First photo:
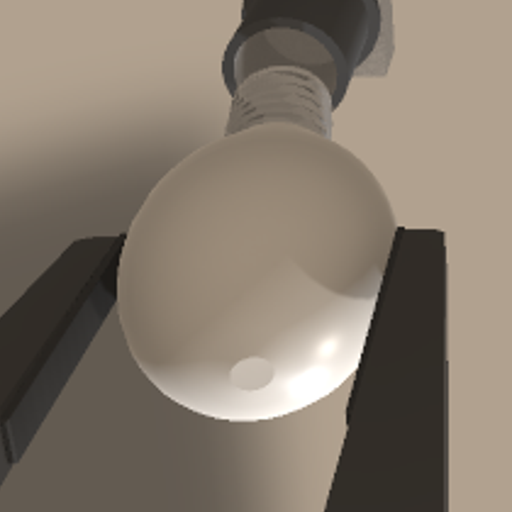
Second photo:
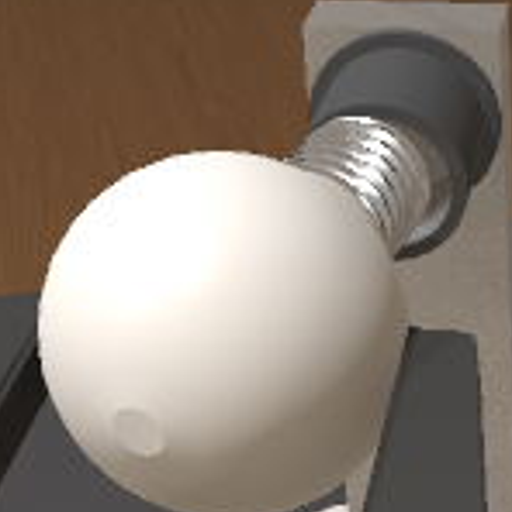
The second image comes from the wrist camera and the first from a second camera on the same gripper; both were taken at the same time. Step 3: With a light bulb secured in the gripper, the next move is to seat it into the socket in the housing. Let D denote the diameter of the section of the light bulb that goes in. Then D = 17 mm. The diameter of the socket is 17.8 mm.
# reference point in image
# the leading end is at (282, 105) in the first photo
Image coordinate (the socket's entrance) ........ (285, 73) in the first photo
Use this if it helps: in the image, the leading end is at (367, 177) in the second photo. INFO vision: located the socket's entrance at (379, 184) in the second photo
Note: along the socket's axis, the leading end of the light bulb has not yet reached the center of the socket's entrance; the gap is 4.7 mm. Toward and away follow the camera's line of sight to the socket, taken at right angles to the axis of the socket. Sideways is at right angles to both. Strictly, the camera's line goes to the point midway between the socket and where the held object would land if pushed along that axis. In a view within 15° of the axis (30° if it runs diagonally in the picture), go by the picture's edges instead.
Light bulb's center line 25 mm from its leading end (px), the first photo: (271, 202)
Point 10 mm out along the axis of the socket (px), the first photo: (269, 106)
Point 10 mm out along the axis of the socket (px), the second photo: (364, 222)
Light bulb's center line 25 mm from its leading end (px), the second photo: (281, 273)
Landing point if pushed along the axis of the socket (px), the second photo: (374, 160)
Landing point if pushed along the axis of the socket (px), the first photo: (289, 89)
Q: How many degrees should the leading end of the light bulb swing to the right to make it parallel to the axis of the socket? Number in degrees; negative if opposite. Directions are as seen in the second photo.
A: -11
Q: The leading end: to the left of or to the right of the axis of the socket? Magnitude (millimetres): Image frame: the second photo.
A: 1.7 mm left
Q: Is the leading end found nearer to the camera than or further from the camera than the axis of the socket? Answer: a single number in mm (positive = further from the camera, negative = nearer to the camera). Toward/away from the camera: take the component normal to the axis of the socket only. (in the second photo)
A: -2.9
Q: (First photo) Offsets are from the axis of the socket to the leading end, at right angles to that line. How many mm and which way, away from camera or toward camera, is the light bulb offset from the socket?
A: 2.8 mm away from the camera.
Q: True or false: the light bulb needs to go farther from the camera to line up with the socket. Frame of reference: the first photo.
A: False
